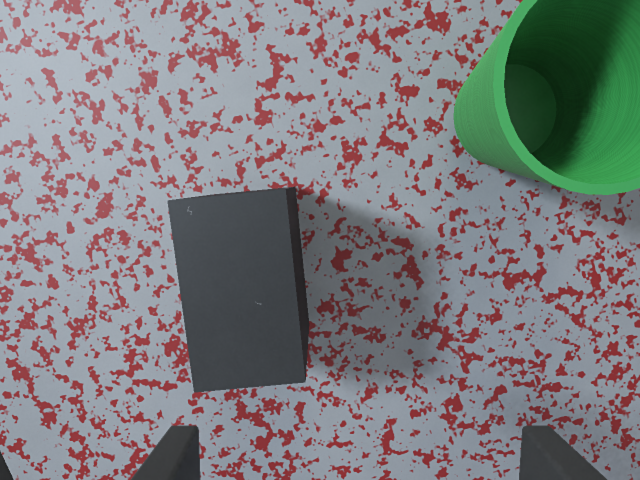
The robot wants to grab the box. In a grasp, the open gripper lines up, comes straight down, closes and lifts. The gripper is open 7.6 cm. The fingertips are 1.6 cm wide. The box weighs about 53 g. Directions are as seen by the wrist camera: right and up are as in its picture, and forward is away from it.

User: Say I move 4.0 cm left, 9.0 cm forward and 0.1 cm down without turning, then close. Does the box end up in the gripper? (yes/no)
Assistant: yes

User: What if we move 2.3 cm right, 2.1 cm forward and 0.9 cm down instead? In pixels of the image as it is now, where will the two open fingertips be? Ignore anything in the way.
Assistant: [299, 455] and [567, 455]

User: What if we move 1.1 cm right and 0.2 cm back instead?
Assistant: [243, 461] and [571, 462]

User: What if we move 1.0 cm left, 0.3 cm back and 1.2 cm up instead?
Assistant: [150, 413] and [482, 413]
